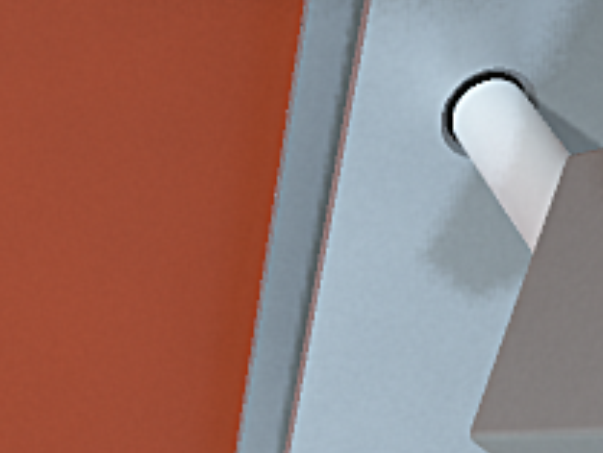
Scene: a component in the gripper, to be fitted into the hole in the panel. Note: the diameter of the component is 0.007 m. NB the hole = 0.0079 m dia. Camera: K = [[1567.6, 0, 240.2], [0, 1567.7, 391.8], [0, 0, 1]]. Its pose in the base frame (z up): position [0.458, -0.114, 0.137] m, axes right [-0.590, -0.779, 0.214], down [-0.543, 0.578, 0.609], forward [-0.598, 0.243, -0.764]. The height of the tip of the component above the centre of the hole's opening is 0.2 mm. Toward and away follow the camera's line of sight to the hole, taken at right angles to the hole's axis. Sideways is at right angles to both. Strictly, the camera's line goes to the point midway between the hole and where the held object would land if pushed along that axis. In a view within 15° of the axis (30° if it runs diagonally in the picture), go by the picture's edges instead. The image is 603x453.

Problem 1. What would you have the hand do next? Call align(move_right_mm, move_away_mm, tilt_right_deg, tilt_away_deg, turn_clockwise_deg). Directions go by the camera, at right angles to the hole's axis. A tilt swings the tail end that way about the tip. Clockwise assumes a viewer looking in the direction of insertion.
align(0.0, 0.1, 0, 0, 0)
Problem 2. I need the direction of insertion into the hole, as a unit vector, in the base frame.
[0.00, 0.00, -1.00]
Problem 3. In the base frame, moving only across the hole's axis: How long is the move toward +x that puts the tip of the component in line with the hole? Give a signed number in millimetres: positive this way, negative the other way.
0
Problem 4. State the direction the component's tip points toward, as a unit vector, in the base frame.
[0.00, 0.00, -1.00]
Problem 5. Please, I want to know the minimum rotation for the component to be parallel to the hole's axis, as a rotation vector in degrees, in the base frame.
[0, 0, 0]
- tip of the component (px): (489, 114)
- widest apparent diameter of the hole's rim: 89 px
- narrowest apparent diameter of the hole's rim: 70 px
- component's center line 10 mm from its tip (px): (528, 170)
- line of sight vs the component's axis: 35.4°
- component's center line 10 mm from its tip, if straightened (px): (528, 170)
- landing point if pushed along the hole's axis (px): (489, 114)
